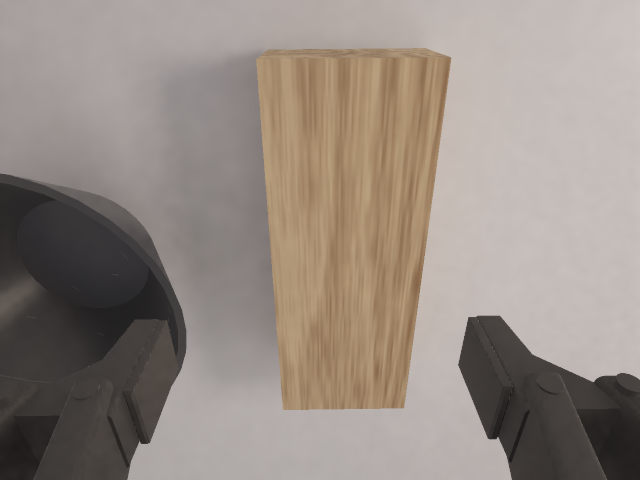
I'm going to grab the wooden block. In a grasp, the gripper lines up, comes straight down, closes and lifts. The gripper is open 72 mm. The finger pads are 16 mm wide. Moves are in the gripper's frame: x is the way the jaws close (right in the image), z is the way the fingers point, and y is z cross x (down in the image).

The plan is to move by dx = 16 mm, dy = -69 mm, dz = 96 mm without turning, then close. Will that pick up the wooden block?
No

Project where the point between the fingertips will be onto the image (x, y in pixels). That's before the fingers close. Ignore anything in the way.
(357, 19)

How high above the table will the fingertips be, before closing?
13 mm

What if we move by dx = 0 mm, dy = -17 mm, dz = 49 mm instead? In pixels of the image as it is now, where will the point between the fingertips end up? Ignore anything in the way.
(316, 199)

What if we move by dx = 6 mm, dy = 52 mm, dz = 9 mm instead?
(337, 443)

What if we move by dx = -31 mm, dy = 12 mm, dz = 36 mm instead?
(225, 295)
